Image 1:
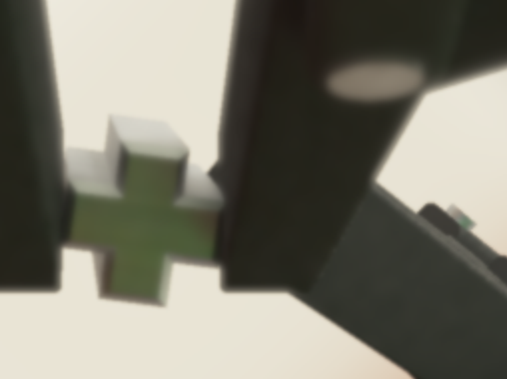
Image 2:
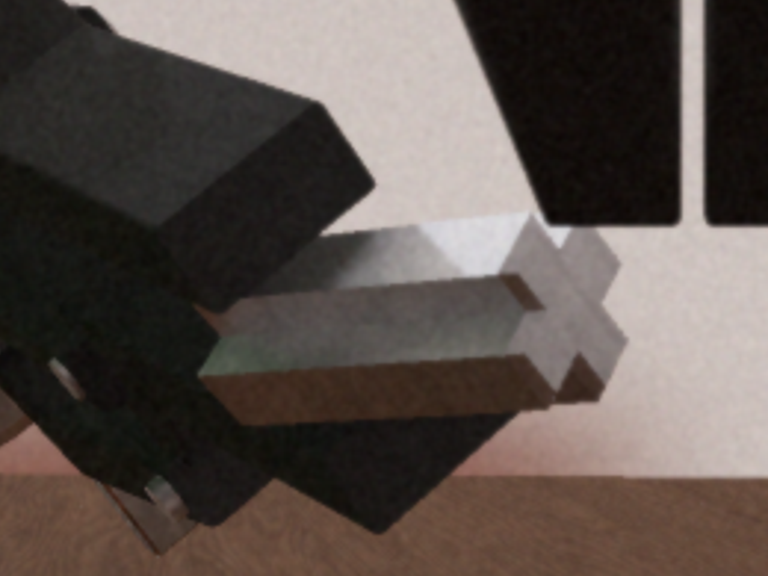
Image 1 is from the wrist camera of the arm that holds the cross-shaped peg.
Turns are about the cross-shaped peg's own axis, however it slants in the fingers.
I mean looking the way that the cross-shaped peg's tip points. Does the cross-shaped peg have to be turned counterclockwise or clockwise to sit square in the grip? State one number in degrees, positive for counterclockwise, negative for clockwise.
+8
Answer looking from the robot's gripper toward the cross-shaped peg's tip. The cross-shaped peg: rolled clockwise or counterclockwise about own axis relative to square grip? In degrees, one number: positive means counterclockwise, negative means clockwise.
-8
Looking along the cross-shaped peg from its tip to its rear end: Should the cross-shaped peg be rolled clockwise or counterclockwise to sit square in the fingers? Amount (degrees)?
8° clockwise
